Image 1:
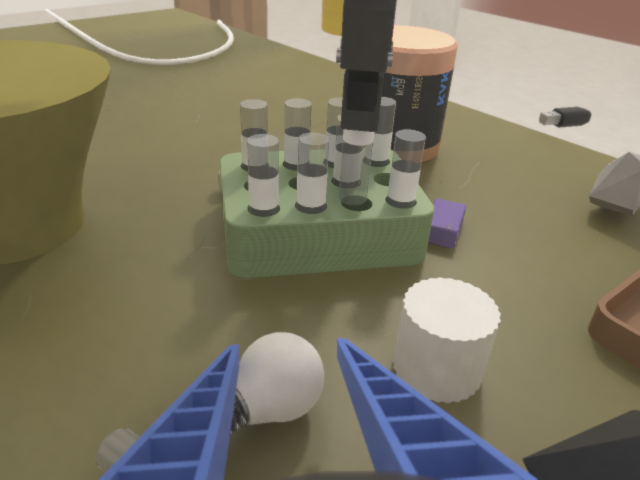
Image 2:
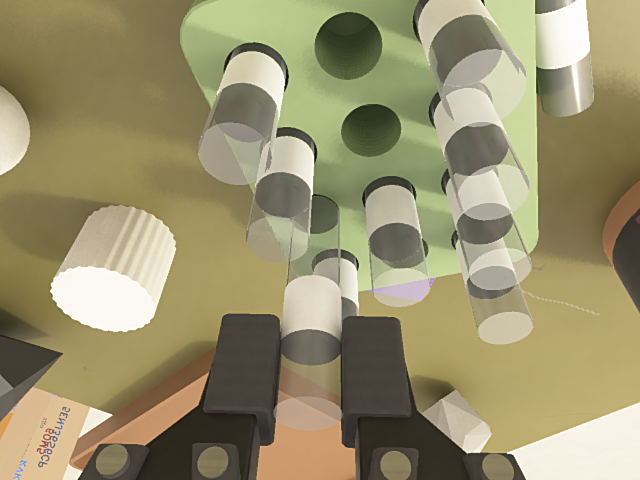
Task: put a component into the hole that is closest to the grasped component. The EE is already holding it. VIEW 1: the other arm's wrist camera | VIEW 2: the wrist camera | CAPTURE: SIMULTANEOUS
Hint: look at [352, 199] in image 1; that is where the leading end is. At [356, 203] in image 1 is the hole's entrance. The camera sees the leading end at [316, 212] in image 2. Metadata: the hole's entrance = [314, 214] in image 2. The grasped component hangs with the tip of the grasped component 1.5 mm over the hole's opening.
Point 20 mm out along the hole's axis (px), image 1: [360, 161]
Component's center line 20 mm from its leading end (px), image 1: [356, 156]
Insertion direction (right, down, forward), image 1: [-0.05, 0.83, 0.56]
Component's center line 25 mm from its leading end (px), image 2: [313, 284]
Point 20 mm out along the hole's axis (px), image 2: [311, 269]
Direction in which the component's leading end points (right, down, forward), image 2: [0.02, -0.68, 0.73]
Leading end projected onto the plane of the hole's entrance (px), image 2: [316, 209]
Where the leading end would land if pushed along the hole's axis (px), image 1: [352, 202]
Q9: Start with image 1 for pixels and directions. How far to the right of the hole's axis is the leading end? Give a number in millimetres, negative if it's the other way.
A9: -2
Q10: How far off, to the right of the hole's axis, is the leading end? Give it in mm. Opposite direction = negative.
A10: -2
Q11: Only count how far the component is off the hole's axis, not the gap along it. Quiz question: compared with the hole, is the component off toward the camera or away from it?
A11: Away from it
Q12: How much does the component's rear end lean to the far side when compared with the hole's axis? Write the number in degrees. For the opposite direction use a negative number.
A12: 0.0
